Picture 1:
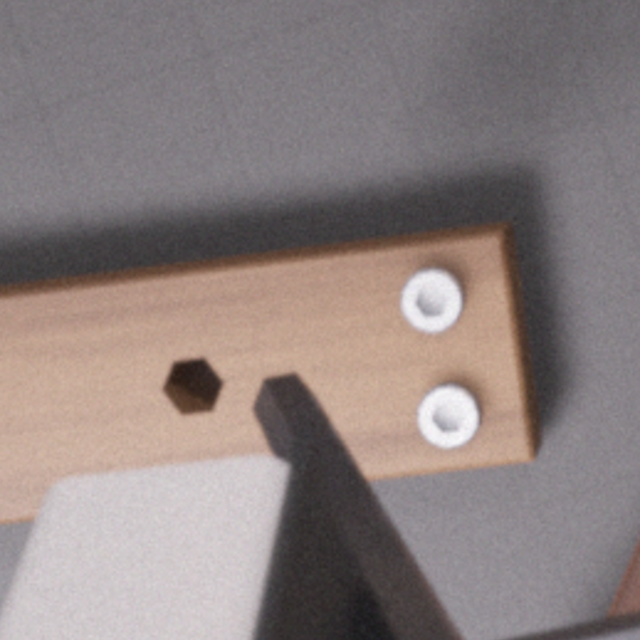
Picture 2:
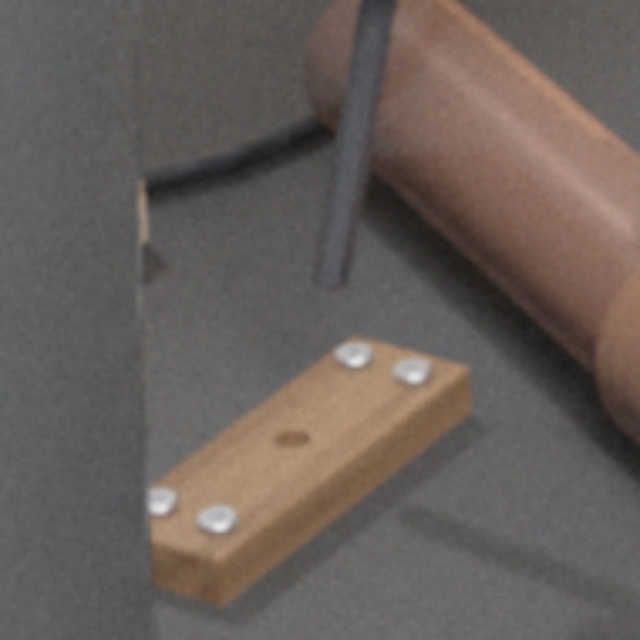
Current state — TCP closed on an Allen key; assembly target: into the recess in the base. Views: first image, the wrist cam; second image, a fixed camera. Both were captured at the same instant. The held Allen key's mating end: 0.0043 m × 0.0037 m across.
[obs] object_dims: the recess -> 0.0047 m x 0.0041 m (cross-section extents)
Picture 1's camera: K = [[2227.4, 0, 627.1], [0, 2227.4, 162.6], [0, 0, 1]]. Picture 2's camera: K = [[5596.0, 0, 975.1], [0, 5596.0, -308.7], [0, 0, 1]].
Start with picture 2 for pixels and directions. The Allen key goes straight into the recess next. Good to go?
No. Tilt the Allen key's tail end 14° to the left and 12° toward the viewer, pivoting on its tip. Shift the Allen key 6 mm to the left and 8 mm toward the viewer. Then guide it straight in.
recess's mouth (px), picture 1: (193, 386)
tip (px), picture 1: (283, 401)
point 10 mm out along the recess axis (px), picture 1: (155, 414)
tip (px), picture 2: (329, 284)
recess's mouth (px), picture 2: (291, 439)
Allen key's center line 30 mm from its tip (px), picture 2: (373, 35)
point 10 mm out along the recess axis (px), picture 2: (285, 363)
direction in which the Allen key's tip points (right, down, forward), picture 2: [-0.18, 0.97, 0.14]
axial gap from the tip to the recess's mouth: 15 mm
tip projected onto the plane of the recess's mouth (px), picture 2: (338, 399)
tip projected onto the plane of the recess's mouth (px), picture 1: (329, 359)
